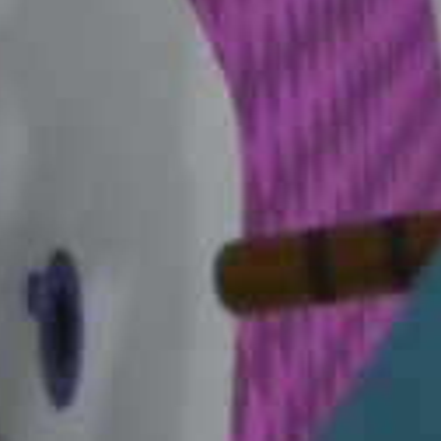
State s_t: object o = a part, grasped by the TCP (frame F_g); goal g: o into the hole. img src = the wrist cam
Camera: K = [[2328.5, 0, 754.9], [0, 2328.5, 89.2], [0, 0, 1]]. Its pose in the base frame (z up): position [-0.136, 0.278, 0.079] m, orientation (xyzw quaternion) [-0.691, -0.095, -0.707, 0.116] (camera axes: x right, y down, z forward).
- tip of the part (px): (220, 281)
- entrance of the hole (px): (61, 329)
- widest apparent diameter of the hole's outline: 86 px
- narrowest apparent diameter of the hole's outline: 23 px
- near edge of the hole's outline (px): (49, 329)
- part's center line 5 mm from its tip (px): (331, 264)
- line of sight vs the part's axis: 76.1 degrees
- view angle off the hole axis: 74.9 degrees
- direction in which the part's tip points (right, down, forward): [-0.99, 0.15, 0.01]
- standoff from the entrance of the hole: 7.0 mm
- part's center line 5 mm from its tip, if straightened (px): (333, 278)
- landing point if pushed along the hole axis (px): (63, 286)
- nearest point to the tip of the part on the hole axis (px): (219, 324)
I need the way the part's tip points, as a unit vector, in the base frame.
[0.07, -0.11, -0.99]
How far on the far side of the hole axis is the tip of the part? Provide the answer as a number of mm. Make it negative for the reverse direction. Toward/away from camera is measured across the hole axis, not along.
0.3
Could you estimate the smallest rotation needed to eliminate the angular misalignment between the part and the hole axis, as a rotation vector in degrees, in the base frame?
[6, 4, 0]
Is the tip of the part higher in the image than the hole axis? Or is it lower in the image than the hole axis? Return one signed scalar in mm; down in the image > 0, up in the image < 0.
-1.9
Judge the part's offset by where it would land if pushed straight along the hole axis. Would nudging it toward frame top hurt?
Yes
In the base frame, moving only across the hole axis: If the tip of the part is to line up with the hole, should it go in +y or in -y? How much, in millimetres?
-y, 1.9 mm
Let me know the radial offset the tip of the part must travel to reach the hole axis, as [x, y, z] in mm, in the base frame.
[0.1, -1.9, 0.0]
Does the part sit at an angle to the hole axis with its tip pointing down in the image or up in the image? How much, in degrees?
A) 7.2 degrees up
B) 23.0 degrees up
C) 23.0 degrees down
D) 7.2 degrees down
D
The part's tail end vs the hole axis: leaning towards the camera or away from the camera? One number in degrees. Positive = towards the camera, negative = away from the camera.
2.7
